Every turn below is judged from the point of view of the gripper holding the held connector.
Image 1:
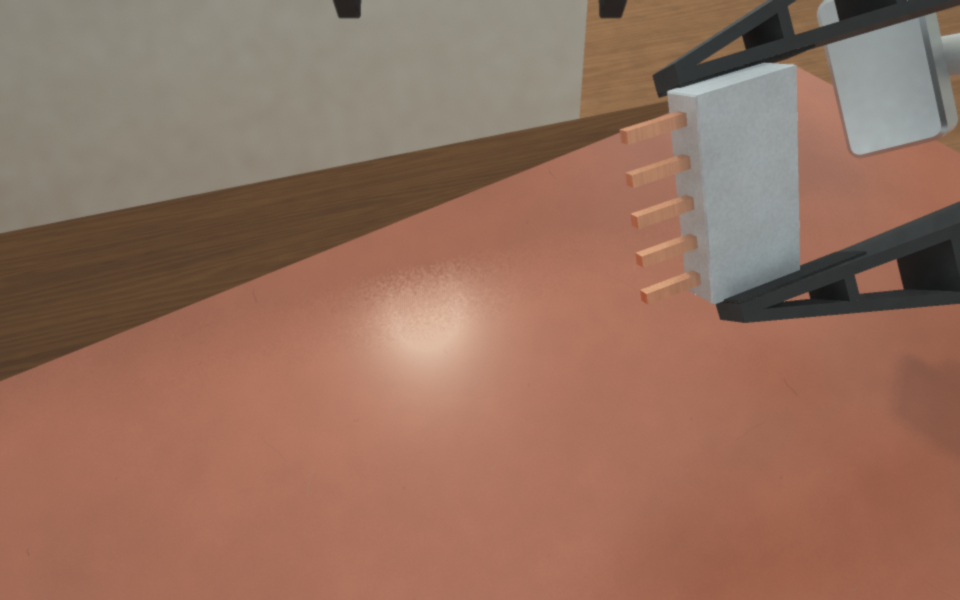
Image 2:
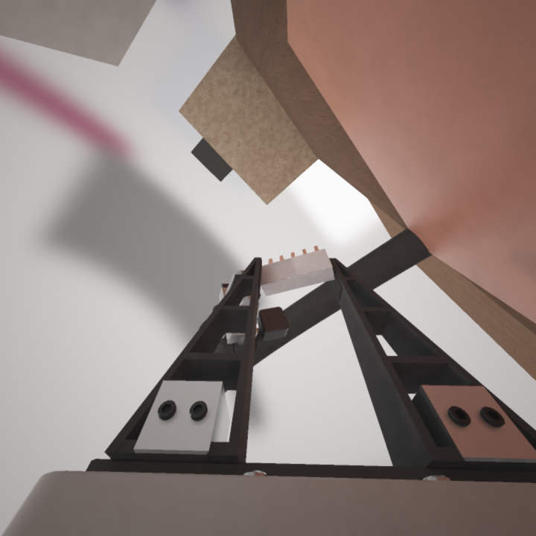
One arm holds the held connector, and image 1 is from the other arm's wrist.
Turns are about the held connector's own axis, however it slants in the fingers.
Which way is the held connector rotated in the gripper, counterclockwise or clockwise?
counterclockwise

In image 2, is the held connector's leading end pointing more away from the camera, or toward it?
away

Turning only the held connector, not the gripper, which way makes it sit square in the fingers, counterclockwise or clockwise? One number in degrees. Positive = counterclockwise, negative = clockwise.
-18
